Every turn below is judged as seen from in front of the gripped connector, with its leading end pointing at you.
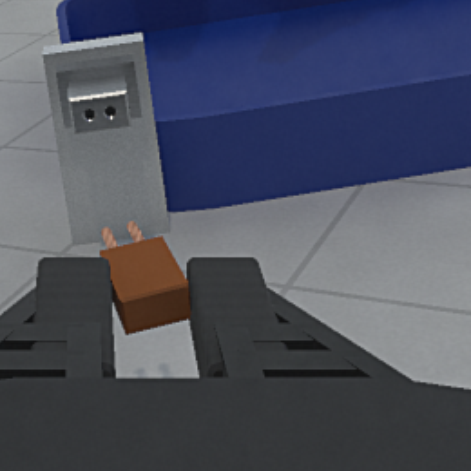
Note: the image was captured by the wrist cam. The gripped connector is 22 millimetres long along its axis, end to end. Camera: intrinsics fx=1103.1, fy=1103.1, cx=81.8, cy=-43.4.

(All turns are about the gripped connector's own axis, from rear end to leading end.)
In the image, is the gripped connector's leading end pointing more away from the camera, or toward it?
away
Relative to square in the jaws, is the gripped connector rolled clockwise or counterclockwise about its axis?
clockwise
